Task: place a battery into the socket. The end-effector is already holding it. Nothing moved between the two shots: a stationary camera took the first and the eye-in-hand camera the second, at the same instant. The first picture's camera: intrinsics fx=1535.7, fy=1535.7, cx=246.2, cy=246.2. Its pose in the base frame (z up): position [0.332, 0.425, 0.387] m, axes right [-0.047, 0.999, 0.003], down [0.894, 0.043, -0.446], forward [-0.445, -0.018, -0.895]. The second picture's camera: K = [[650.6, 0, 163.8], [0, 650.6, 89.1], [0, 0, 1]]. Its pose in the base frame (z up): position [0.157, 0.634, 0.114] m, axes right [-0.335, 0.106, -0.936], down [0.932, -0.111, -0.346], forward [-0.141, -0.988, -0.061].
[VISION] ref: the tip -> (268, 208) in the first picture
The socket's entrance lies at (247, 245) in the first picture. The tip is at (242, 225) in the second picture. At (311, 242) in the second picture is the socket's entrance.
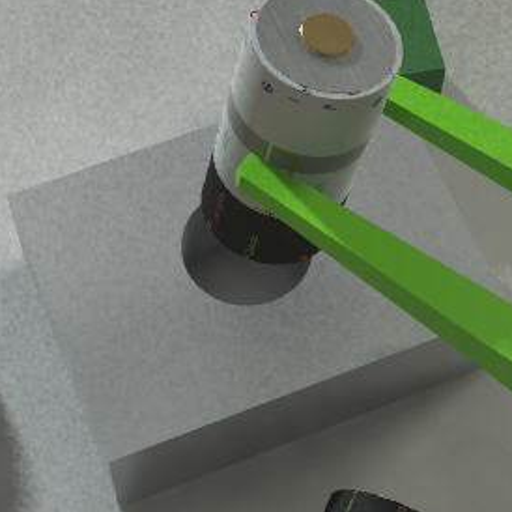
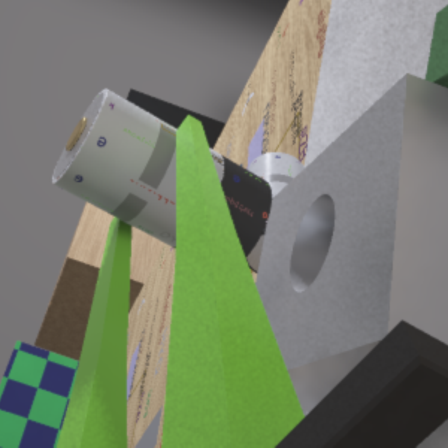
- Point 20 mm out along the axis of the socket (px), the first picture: (247, 208)
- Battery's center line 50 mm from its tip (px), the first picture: (314, 71)
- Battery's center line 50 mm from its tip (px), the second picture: (109, 152)
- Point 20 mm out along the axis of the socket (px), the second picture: (256, 222)
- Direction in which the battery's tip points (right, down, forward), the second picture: [0.84, 0.50, 0.21]
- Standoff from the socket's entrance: 25.4 mm
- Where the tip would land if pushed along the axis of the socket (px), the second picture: (314, 251)
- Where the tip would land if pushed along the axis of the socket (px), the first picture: (266, 255)
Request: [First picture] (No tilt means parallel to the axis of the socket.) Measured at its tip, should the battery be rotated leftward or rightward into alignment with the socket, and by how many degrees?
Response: Rightward, 10°
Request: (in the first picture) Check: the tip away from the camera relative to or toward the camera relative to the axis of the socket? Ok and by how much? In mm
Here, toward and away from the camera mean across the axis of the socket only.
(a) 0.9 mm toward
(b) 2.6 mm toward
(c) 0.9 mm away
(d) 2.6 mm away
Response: b
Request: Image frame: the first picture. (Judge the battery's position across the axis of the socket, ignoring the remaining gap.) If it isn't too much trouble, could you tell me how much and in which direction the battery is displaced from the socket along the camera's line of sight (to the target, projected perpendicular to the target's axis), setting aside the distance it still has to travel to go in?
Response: 2.6 mm toward the camera
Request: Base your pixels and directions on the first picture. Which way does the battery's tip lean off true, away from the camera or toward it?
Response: Toward
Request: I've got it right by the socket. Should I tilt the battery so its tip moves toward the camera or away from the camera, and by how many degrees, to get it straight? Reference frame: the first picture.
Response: Tip away from the camera, 8°
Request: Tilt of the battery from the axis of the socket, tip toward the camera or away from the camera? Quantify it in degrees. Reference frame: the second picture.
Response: Away, 10°
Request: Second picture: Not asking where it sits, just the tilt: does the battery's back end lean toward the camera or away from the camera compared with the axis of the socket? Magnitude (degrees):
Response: Toward, 10°
